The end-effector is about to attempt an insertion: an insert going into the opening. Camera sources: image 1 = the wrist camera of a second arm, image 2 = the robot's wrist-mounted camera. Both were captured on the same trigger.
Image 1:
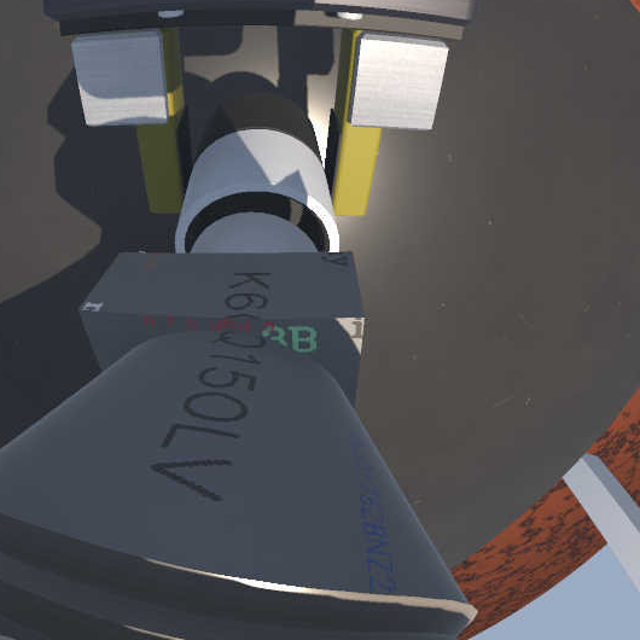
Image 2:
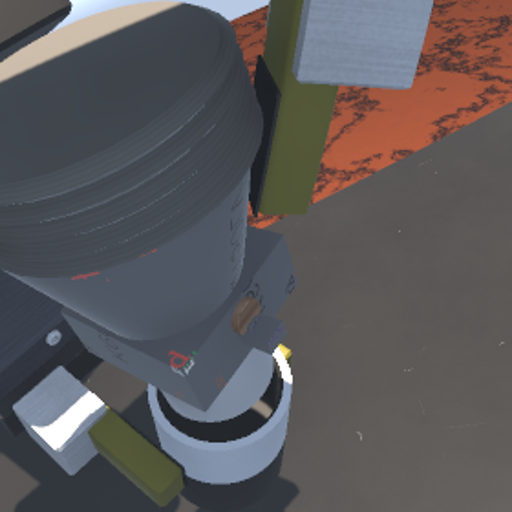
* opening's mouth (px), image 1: [257, 251]
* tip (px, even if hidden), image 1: [255, 269]
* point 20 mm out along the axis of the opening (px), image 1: [255, 319]
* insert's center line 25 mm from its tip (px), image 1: [240, 345]
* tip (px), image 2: [218, 374]
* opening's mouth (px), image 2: [219, 384]
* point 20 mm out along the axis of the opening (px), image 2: [216, 344]
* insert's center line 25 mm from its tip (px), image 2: [189, 316]
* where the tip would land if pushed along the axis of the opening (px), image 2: [219, 385]
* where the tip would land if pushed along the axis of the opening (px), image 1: [256, 252]
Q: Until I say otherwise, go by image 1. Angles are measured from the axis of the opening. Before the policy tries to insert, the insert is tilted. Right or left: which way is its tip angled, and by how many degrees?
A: Right, 6 degrees
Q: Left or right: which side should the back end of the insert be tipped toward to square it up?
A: Right
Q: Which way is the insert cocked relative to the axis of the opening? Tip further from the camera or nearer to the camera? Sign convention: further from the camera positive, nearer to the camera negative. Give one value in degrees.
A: 13
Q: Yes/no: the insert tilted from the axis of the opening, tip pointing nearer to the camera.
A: no
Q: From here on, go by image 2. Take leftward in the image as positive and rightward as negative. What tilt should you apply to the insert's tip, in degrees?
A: 13°
